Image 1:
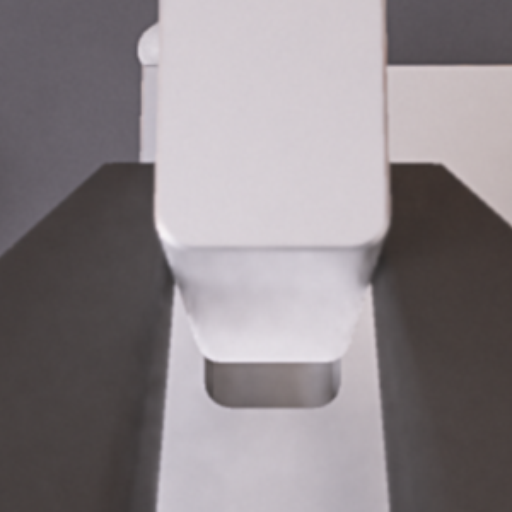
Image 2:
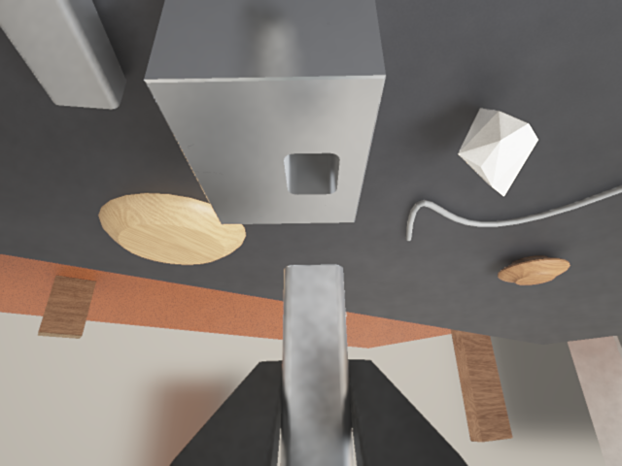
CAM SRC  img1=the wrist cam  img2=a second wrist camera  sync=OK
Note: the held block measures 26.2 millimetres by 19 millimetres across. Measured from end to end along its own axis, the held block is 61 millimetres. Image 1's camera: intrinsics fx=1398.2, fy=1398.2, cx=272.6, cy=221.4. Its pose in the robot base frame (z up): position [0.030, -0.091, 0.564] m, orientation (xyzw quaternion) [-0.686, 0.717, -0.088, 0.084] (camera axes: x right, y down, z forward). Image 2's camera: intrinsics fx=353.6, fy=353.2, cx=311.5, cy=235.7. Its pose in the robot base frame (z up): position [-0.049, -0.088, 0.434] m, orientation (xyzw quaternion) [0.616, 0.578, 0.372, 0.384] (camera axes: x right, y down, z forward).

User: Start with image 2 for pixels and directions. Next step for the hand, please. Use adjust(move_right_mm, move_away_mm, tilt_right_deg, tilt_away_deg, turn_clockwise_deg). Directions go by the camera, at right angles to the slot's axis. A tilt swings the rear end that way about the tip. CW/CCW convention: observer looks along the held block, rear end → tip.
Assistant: adjust(0.1, 0.2, 0, 0, 0)
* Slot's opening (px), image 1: (272, 316)
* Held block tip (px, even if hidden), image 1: (273, 257)
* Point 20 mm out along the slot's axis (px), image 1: (272, 291)
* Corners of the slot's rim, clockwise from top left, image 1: (205, 228), (339, 228), (341, 408), (203, 408)
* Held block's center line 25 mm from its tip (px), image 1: (273, 206)
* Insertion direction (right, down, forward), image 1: [0.00, 0.24, 0.97]
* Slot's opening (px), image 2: (312, 175)
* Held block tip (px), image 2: (313, 277)
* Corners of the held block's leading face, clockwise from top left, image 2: (284, 265), (342, 264), (337, 287), (289, 288)
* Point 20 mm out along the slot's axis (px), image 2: (312, 220)
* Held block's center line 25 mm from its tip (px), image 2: (315, 353)
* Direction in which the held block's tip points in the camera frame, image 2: [-0.02, -0.91, 0.42]
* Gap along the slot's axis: 43 mm
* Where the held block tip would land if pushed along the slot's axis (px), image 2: (311, 175)
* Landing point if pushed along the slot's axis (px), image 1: (273, 317)
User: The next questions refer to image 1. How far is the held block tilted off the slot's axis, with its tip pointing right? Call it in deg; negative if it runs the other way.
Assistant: 0
